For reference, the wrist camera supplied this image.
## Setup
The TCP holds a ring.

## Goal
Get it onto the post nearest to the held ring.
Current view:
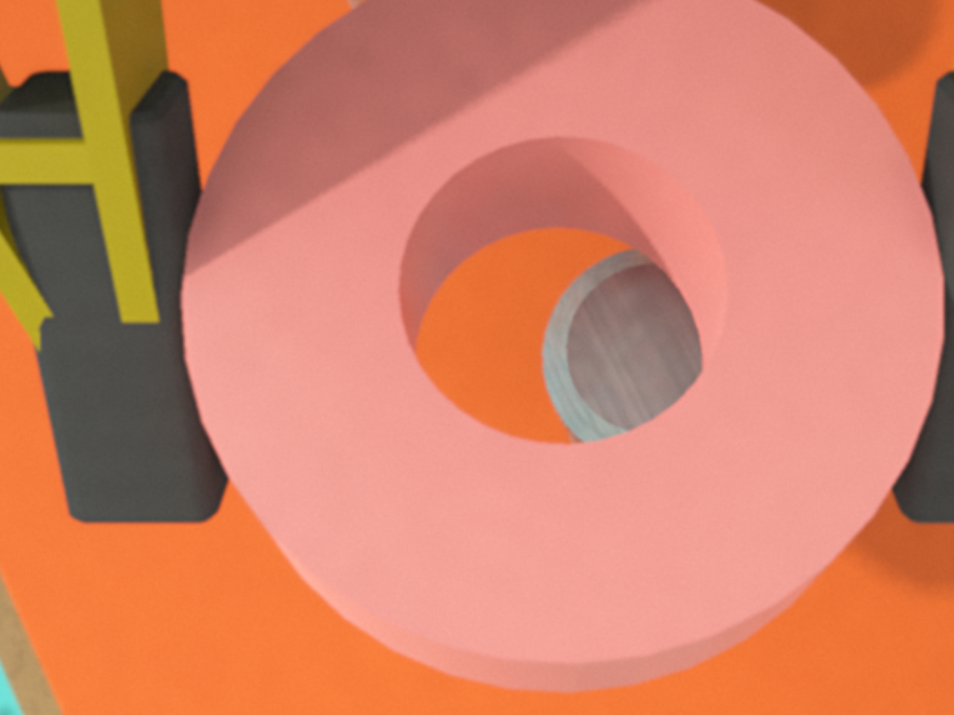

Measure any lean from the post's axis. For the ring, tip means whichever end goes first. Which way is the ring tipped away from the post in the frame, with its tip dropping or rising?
dropping
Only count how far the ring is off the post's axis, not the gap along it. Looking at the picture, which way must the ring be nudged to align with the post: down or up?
Up
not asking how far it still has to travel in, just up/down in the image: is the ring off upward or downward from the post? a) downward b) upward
a
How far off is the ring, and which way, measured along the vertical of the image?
3.7 mm toward the bottom
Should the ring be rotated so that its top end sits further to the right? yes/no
no
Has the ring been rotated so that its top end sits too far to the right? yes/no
yes
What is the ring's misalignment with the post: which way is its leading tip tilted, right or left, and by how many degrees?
Left, 7 degrees
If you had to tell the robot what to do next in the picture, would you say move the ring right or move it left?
I'd say move it right.
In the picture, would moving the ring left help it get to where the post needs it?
No
